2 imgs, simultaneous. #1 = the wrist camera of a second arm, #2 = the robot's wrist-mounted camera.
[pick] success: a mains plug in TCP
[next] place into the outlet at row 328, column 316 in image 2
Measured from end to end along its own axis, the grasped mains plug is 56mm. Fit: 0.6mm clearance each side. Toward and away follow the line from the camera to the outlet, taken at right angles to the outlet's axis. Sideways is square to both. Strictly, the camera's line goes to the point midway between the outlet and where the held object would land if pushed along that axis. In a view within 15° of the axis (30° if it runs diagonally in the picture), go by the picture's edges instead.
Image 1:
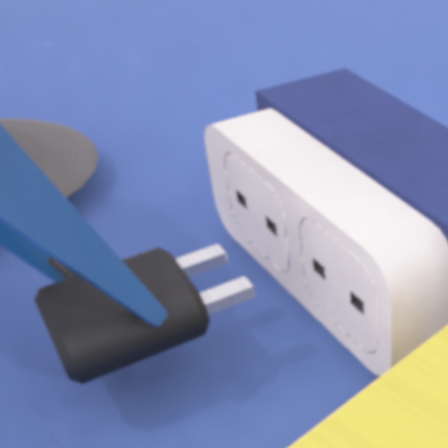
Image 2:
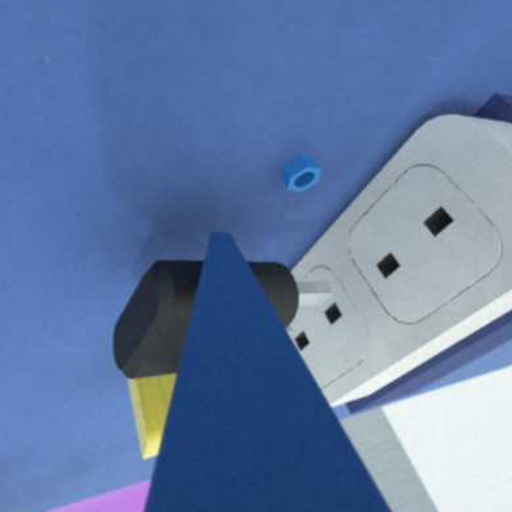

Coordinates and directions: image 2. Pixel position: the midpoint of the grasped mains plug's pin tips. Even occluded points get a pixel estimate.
(304, 312)
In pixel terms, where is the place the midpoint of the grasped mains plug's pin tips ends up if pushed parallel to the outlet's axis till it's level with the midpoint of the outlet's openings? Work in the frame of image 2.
(356, 303)
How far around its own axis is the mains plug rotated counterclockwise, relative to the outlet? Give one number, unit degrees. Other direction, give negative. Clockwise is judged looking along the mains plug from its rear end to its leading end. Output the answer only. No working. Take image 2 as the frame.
2
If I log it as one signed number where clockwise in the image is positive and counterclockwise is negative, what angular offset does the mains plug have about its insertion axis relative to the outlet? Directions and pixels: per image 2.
-2°
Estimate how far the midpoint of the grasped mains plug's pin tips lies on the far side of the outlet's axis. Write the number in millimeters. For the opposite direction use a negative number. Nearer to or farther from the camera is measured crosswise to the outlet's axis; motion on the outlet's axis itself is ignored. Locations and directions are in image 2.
-22.3
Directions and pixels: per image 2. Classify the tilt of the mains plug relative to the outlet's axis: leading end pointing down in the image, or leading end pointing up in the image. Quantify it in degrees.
Down, 5°
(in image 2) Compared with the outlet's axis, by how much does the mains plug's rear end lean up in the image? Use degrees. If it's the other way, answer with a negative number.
5
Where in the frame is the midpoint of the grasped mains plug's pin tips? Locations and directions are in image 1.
(236, 269)
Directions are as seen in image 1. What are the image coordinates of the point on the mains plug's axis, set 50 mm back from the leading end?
(73, 330)
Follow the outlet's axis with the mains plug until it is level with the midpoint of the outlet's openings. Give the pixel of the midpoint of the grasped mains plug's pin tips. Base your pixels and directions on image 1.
(299, 245)
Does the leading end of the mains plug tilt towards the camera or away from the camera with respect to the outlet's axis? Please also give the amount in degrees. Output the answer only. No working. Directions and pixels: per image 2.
Away, 3°
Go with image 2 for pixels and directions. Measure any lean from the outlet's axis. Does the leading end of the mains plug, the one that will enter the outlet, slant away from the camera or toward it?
away
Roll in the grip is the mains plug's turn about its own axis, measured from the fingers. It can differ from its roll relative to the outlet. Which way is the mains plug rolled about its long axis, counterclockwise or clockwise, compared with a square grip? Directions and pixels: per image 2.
Clockwise
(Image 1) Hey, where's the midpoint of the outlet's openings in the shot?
(337, 285)
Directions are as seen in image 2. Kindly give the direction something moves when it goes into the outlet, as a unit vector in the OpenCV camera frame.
[0.89, 0.03, 0.46]
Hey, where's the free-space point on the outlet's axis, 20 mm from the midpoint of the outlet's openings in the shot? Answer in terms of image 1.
(280, 308)
